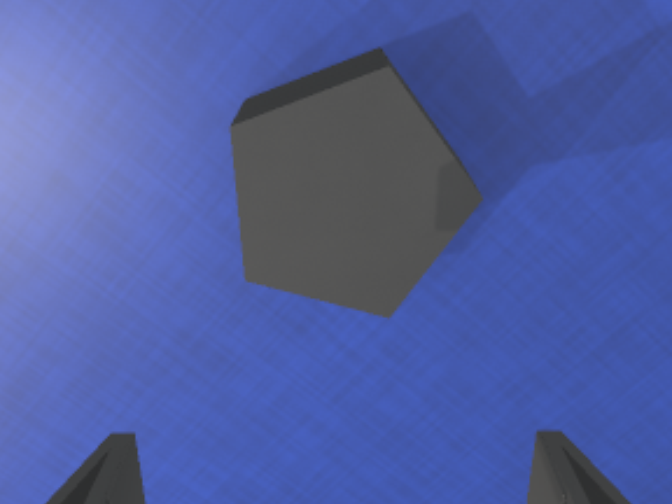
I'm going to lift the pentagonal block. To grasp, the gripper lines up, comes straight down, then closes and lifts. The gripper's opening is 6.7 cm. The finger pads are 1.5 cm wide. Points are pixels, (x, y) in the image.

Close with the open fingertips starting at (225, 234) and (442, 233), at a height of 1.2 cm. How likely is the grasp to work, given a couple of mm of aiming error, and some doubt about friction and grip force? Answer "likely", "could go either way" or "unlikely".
could go either way
